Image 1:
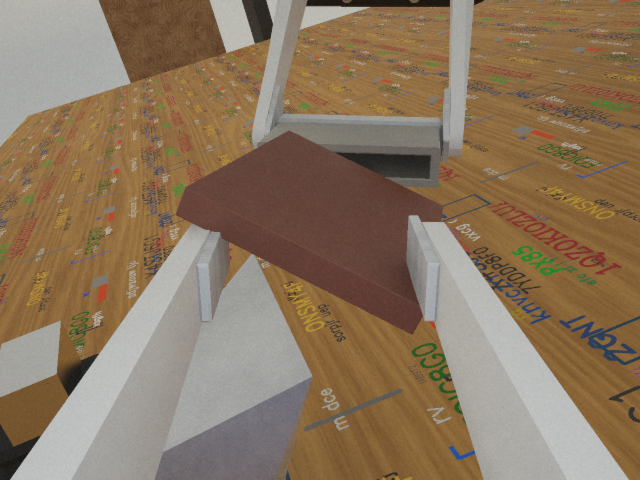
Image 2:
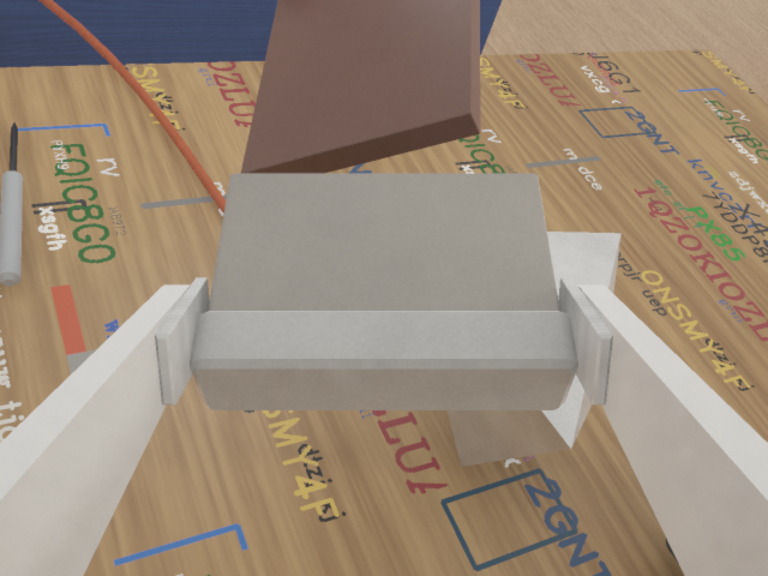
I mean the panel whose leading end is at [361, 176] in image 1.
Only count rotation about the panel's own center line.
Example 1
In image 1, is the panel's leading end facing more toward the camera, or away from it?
away
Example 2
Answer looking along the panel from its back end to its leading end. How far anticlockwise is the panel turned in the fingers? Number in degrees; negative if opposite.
-24
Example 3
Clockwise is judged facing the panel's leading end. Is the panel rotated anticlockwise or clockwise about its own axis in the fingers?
anticlockwise
